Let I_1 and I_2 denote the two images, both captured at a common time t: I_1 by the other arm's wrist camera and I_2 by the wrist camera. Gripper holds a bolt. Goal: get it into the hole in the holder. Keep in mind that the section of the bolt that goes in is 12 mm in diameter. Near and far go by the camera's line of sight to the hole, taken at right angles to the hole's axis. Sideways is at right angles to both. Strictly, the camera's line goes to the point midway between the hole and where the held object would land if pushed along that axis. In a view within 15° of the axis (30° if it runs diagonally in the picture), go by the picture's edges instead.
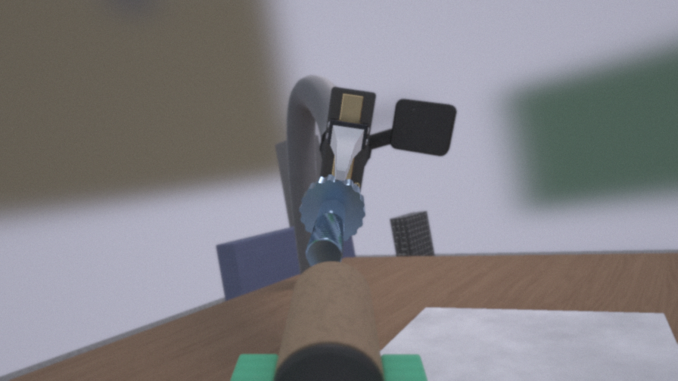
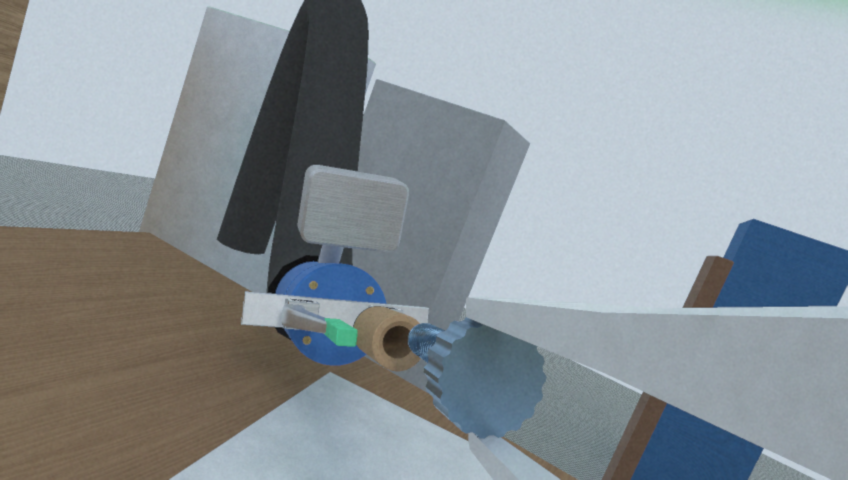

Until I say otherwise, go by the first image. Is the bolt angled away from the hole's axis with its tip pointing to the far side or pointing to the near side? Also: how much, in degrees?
Near side, 1.1°

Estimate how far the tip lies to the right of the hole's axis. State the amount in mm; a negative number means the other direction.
-3.1

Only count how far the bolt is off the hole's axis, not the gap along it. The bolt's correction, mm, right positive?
3.1 mm

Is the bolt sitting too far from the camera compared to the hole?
No

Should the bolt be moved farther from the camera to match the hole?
Yes

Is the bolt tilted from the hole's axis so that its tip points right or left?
Left

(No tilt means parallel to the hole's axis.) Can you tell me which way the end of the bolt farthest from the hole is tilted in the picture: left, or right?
Right
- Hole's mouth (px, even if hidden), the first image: (331,296)
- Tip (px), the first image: (323,256)
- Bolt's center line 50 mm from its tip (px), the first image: (332,209)
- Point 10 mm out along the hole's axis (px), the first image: (332,278)
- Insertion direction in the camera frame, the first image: [0.00, 0.26, -0.96]
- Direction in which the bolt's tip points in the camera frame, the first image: [-0.04, 0.24, -0.97]
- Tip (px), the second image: (423,339)
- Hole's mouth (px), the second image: (400,342)
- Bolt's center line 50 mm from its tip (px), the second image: (481,372)
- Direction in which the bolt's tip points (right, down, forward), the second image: [-0.29, 0.00, 0.96]
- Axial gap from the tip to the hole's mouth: 17.0 mm
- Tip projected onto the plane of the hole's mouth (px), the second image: (408,332)
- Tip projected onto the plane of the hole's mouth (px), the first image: (321,282)

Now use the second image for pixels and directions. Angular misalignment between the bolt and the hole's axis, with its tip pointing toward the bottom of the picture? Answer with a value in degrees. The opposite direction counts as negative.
-2.0

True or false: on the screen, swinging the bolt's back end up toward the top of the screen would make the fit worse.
False
